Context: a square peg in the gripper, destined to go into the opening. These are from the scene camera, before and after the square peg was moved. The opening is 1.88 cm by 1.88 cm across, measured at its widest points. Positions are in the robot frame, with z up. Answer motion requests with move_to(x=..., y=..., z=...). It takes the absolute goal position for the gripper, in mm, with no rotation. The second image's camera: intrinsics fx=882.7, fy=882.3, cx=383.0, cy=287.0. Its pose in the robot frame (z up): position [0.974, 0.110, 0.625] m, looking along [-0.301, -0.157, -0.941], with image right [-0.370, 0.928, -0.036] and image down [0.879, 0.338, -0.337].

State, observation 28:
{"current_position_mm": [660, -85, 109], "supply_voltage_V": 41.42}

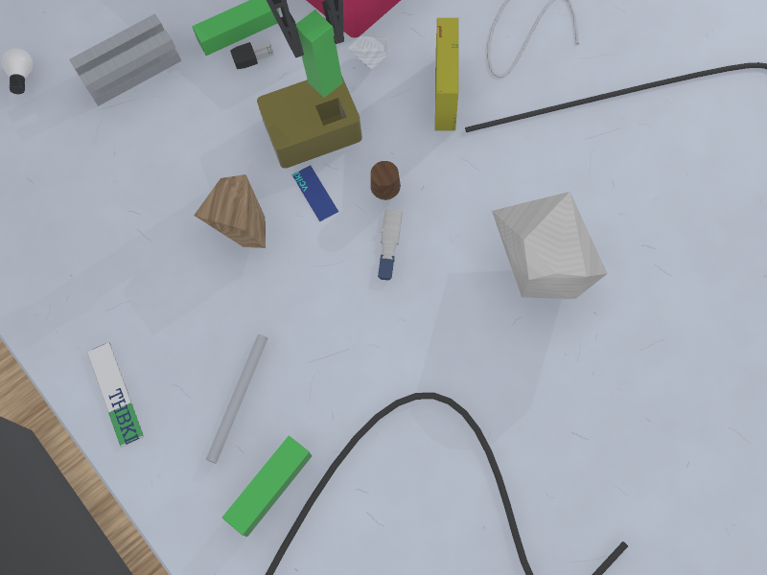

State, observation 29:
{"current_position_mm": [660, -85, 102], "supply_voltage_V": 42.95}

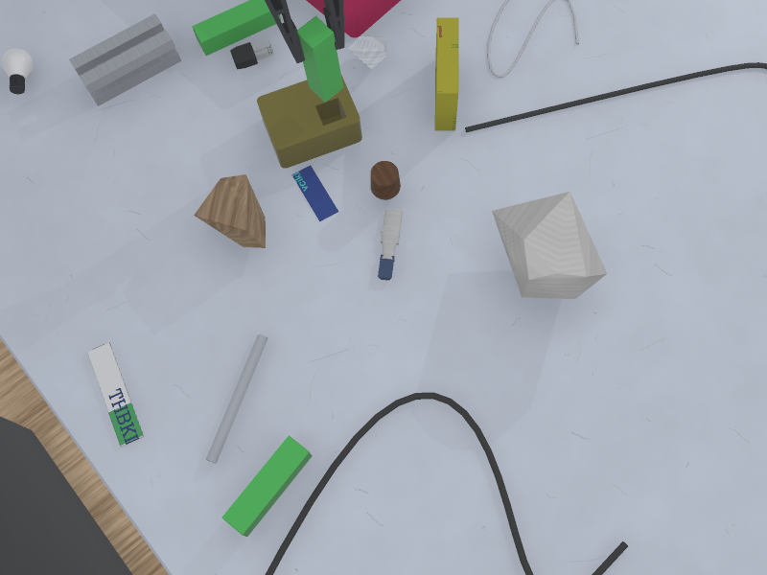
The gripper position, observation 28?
[660, -85, 109]
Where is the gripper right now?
[660, -85, 102]
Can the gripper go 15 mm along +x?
move_to(x=675, y=-85, z=102)
